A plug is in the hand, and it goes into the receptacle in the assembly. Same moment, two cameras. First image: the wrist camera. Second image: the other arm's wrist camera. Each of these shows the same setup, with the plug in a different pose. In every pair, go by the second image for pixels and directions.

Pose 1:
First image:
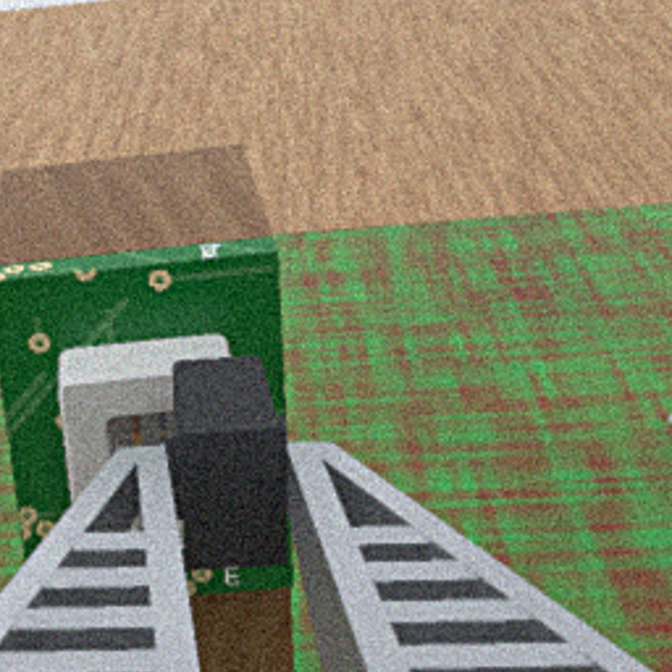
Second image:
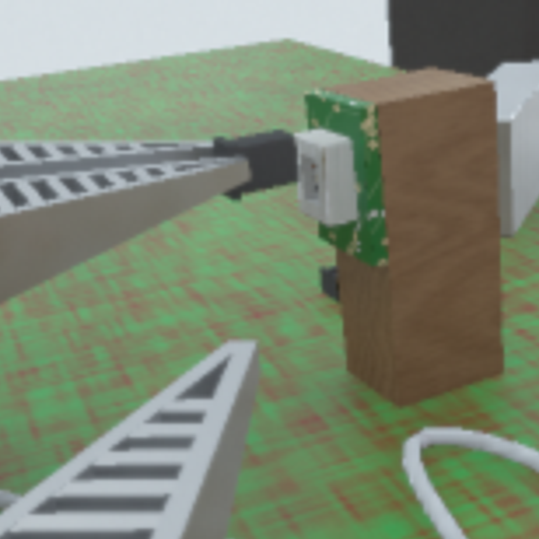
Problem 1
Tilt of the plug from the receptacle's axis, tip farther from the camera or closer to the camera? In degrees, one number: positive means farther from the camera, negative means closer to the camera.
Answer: 0

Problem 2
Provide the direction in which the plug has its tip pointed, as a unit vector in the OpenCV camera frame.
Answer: [0.87, -0.27, 0.42]

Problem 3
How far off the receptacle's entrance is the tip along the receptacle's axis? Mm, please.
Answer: 6.7 mm

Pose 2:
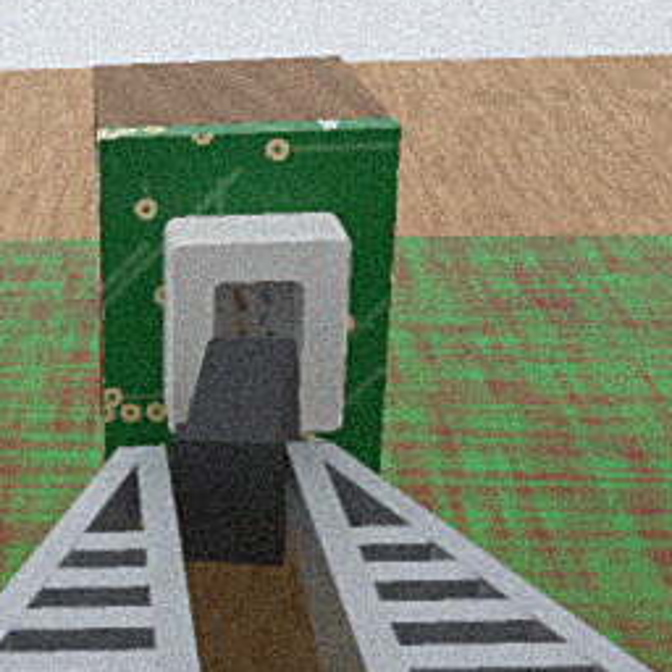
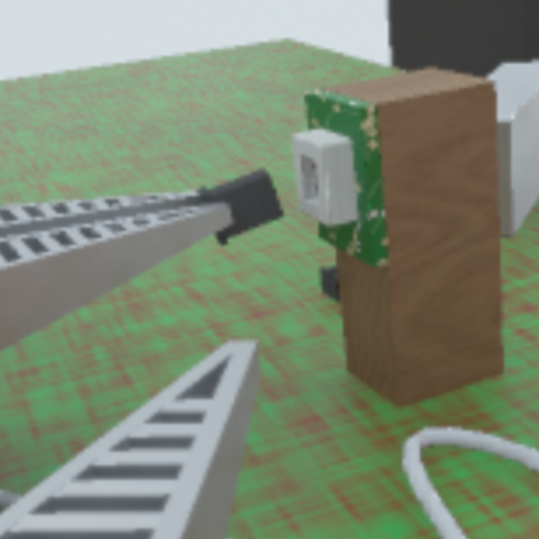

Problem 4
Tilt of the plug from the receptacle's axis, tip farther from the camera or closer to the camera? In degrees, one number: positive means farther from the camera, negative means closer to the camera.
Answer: -16

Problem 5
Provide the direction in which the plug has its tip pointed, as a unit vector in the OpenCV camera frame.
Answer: [0.92, -0.38, 0.13]

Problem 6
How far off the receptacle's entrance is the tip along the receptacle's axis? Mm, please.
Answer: 8.5 mm

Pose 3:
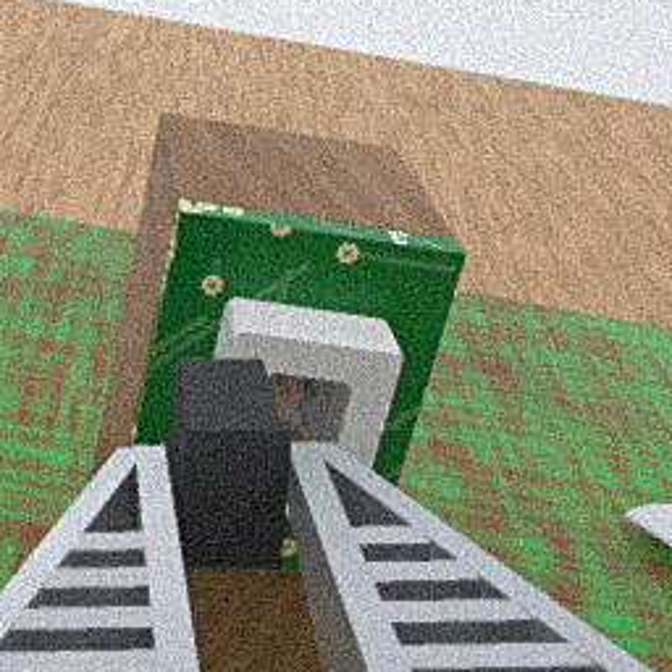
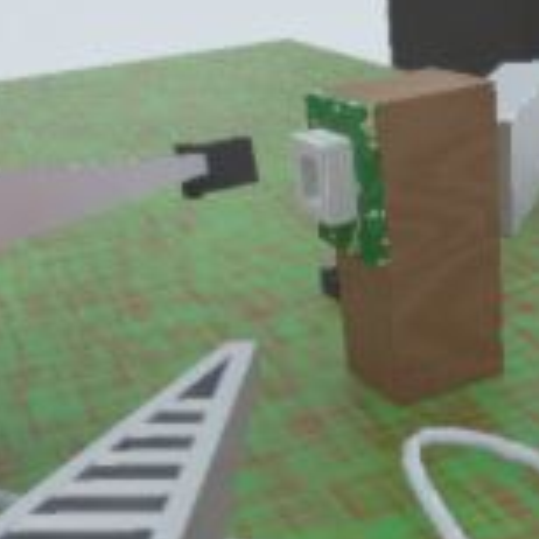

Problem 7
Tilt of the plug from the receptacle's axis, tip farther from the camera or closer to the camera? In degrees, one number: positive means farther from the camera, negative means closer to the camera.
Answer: 0

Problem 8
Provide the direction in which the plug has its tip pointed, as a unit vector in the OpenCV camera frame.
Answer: [0.87, -0.26, 0.42]

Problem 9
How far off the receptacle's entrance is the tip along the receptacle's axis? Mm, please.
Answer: 10.1 mm
